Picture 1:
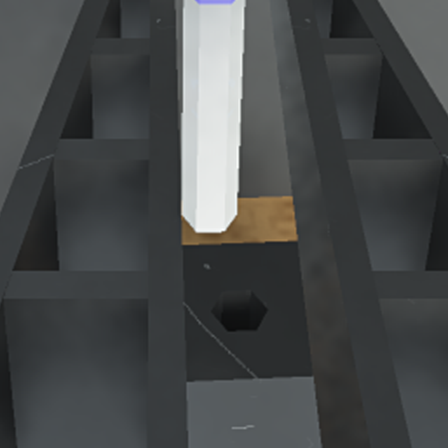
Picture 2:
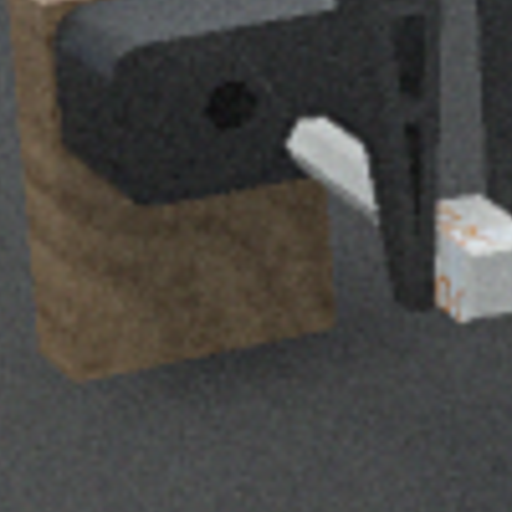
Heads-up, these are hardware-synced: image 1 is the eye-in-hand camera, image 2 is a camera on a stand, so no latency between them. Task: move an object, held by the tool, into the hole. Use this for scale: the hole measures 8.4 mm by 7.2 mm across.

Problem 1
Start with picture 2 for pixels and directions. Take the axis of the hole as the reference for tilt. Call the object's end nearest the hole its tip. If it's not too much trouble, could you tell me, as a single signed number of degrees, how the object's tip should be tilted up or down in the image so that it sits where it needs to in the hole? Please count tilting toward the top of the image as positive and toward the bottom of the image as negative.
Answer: -2°
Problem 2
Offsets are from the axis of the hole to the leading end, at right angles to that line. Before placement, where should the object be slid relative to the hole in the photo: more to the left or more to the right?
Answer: It should be slid more to the left.
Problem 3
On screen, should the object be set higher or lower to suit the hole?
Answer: higher
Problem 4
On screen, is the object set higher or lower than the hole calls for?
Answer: lower
